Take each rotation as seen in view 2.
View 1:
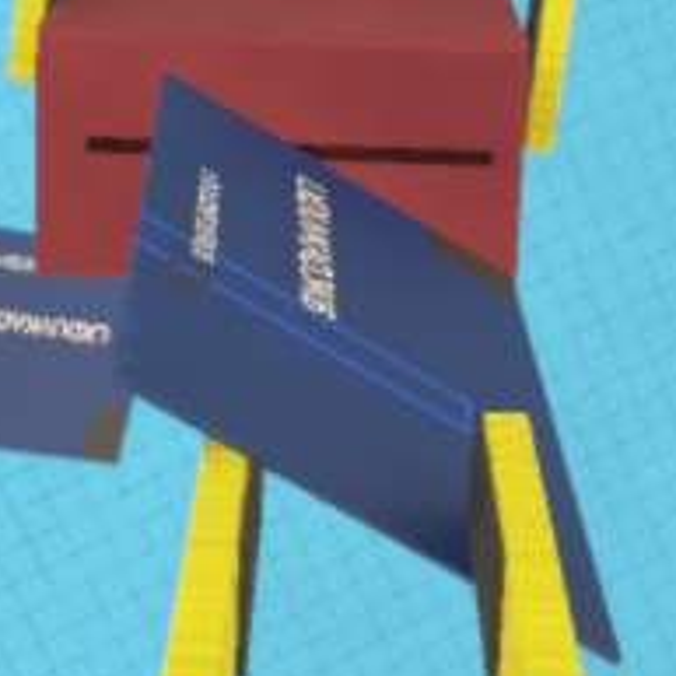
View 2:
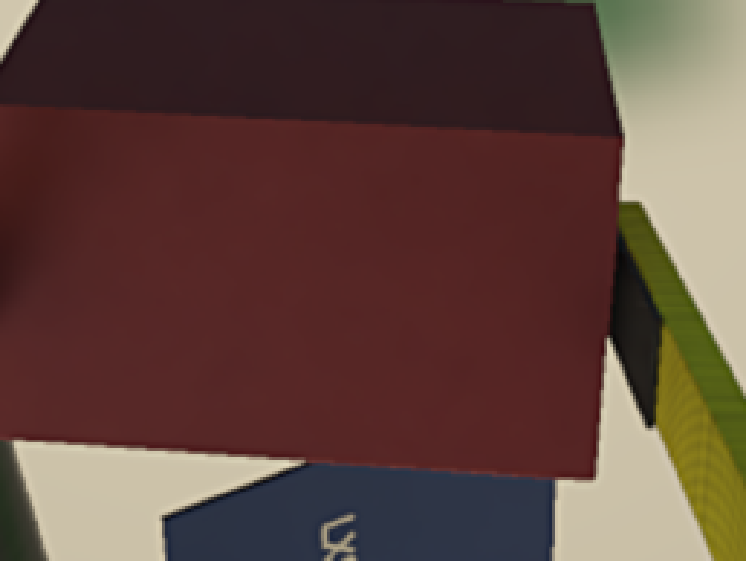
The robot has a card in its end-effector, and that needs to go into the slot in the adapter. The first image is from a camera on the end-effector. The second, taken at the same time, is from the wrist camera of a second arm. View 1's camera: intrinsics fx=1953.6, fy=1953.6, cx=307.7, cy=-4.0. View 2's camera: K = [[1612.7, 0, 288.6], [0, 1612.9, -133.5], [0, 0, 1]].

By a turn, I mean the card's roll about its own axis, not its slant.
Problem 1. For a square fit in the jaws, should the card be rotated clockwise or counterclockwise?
Clockwise
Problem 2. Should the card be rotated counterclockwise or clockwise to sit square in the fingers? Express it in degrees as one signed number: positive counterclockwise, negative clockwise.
-31
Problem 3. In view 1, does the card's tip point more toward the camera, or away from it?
Away
